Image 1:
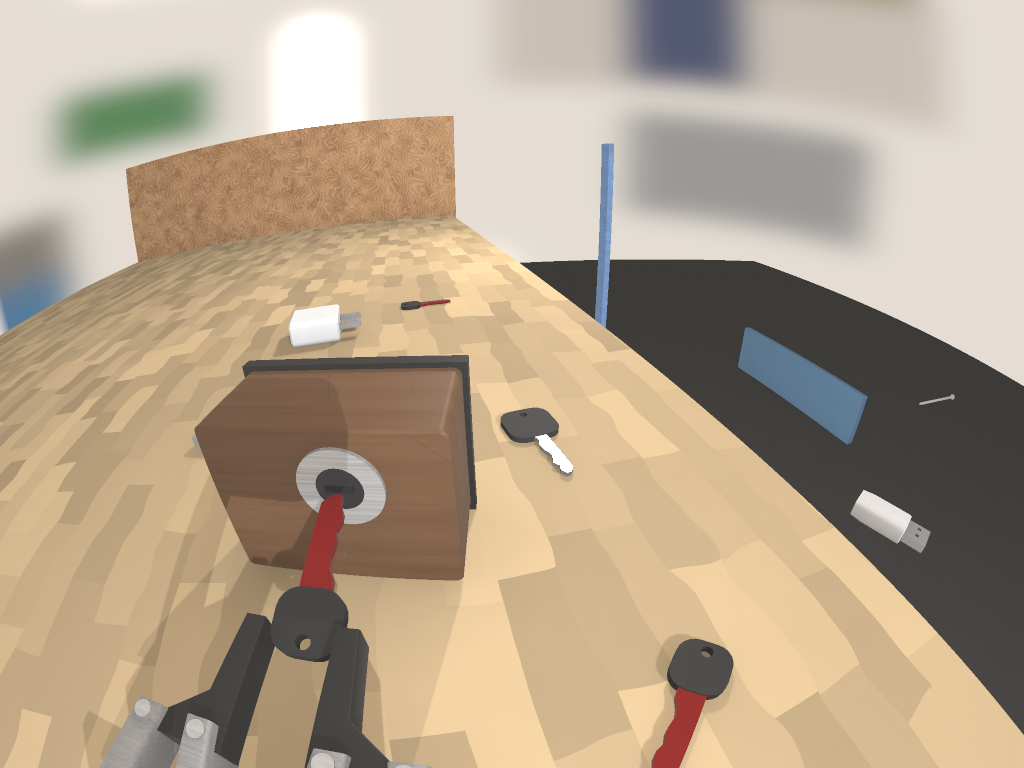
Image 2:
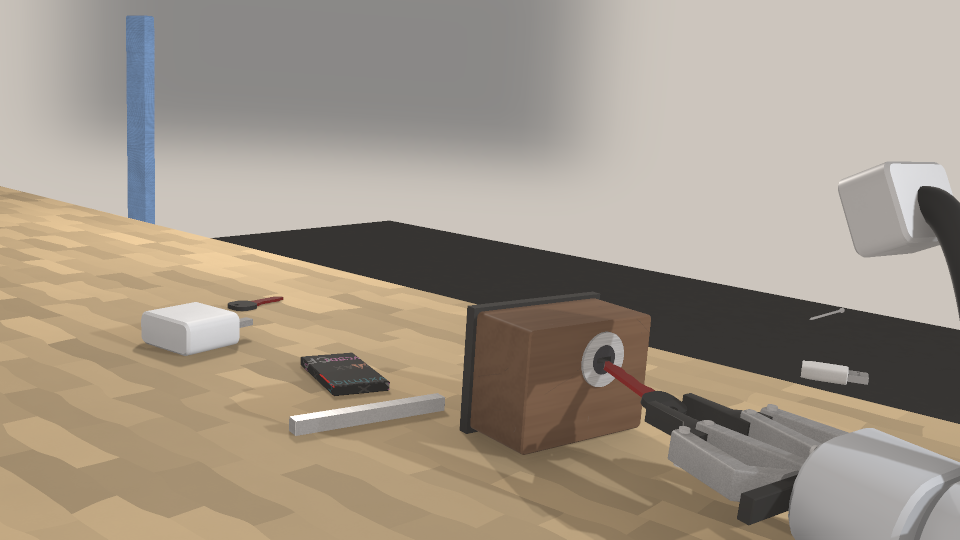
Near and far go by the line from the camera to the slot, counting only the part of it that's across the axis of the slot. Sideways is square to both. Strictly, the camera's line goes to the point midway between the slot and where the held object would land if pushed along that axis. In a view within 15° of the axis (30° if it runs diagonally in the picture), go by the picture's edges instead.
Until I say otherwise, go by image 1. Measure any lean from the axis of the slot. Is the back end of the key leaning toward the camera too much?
No

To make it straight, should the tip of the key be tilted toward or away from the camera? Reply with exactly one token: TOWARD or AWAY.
AWAY

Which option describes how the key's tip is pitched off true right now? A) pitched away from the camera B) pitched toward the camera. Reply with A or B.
B

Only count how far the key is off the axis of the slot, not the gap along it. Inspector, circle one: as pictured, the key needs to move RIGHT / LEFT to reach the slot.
Left

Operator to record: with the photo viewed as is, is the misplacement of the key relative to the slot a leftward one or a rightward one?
Rightward

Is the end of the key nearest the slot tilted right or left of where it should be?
left

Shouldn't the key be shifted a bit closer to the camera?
Yes

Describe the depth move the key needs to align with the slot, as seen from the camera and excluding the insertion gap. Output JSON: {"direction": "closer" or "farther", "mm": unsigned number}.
{"direction": "closer", "mm": 1.0}
